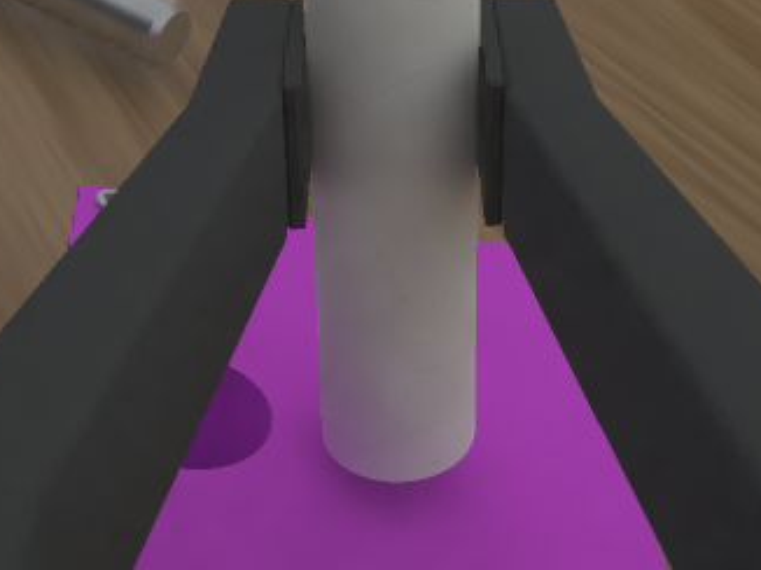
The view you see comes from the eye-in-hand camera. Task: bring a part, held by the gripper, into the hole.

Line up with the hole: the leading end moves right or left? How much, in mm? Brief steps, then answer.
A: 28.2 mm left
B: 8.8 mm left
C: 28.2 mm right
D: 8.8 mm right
Leading end at x=398, y=428, hole at x=187, y=409
Gap along the axis ≈ 4.9 mm
Pushed straight in, it lands at x=390, y=456
Its miss has a component of 208.2 px right
Scale that way ≈ 7.38 px/mm
Offset = 208.2 / 7.38 = 28.2 mm
Answer: A

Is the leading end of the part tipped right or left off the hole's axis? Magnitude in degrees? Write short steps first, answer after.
Leading end at x=398, y=428
50 mm back along its center line: x=393, y=99
If it were straight, that would be at x=491, y=103
The difference has a component of 97.0 px left
At about 8.27 px/mm, that's 97.0 / 8.27 = 11.7 mm
Its tail end leans asin(11.7 / 50) = 14° that way, so its leading end points right
Answer: right, 14°

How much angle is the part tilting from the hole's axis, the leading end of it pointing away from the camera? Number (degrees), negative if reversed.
3
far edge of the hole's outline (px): x=205, y=358
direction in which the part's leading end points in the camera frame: [0.01, 0.91, 0.42]
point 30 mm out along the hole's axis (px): x=228, y=222
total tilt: 14°
